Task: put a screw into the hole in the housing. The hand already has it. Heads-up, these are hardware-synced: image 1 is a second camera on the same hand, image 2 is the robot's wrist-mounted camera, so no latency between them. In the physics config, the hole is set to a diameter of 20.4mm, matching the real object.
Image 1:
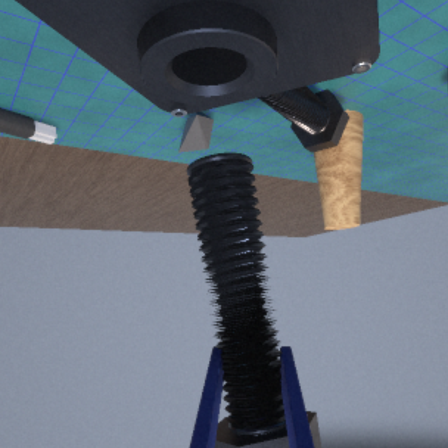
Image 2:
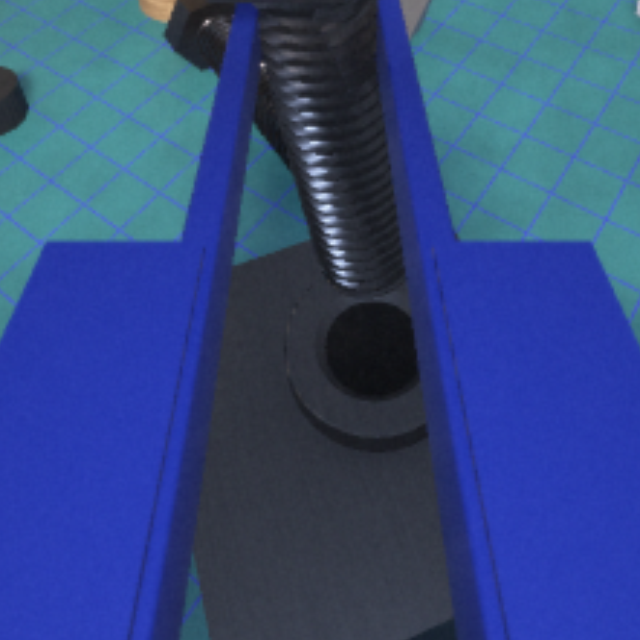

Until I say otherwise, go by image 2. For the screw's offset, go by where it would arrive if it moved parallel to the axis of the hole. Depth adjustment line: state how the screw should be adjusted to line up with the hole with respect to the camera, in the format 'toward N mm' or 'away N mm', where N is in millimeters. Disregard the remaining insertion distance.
toward 5.2 mm
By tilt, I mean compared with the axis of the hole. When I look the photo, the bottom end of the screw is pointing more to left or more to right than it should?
right
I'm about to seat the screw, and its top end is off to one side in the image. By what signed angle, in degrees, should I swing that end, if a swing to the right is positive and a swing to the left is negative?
5°
